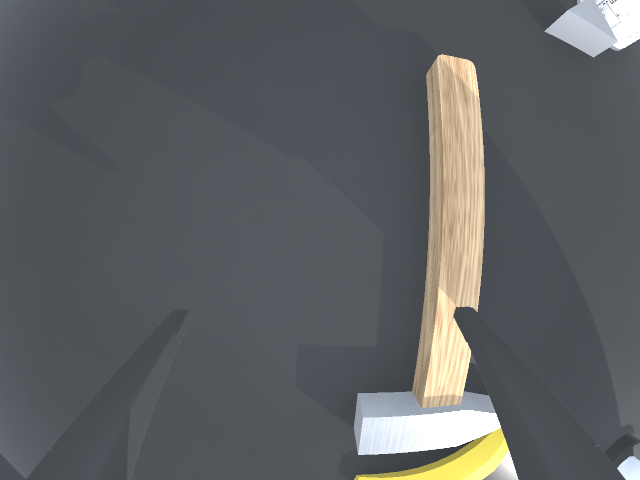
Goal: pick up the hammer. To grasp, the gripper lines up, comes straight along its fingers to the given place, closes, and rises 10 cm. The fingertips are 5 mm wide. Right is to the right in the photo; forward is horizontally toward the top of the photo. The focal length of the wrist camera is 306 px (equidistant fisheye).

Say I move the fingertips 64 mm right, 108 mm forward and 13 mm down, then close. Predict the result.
The fingers miss it, and close on air.
